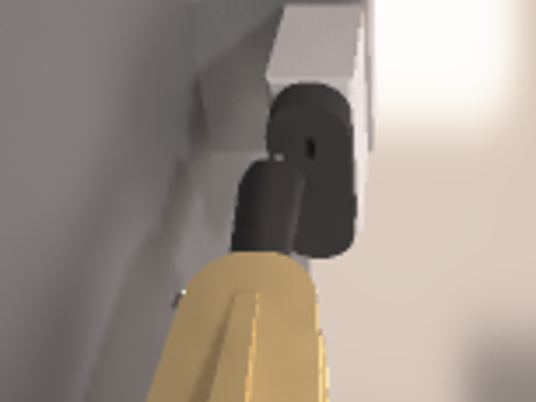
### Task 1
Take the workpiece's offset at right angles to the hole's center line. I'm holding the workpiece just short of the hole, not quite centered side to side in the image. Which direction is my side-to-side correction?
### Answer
Rightward.
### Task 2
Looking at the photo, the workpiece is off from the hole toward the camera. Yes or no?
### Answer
No
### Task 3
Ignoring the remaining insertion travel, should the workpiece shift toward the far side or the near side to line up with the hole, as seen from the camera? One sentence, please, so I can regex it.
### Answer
It should shift toward the near side.
